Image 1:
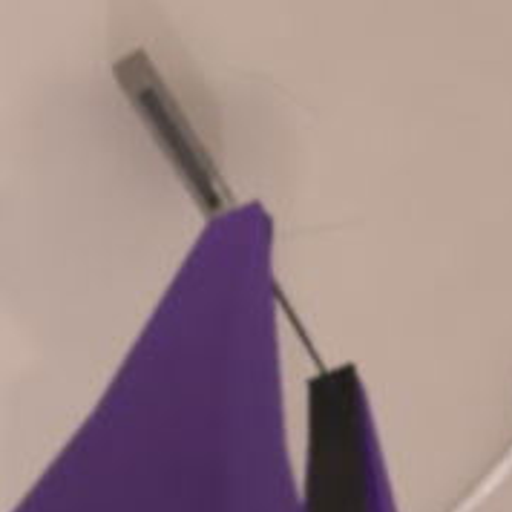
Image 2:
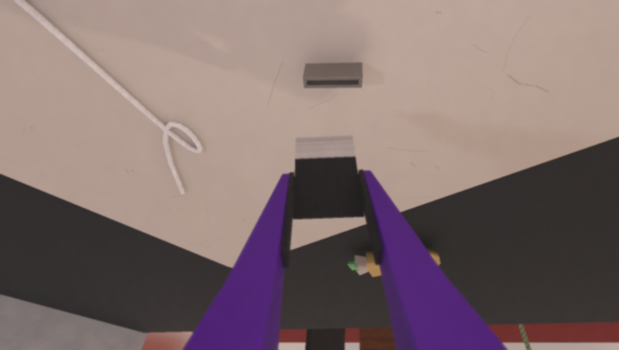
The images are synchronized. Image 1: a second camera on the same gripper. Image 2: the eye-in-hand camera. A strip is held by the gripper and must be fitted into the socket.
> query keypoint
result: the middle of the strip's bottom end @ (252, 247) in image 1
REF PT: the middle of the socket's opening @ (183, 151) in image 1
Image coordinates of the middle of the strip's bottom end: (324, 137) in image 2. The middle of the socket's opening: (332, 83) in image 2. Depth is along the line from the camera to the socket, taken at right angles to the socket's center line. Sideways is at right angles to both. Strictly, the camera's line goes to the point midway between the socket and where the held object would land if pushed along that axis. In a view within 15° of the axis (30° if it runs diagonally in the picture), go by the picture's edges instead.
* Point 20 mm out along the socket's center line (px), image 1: (214, 209)
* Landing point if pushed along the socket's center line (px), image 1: (199, 152)
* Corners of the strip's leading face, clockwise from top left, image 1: (210, 183), (217, 179), (291, 306), (285, 310)
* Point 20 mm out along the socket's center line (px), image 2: (329, 113)

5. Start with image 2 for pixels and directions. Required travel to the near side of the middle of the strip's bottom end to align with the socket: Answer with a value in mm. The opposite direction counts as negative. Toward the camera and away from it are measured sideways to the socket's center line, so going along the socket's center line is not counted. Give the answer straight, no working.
2.1
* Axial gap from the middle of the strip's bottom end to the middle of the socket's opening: 30.7 mm
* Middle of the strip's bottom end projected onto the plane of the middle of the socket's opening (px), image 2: (328, 87)
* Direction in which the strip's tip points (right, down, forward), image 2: [-0.01, -0.77, 0.63]
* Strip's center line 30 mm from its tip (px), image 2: (328, 209)

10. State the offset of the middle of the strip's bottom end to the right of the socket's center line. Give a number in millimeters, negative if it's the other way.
-1.3

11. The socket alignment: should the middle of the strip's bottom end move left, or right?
Right

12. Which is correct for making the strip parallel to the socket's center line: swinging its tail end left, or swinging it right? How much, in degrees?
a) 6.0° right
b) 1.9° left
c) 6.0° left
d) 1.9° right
c

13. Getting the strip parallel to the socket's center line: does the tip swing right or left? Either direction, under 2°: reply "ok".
Right
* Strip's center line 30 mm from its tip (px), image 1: (313, 354)

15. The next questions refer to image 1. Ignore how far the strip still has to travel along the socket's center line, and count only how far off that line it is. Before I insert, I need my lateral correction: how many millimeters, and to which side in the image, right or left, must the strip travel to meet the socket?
2.1 mm, left
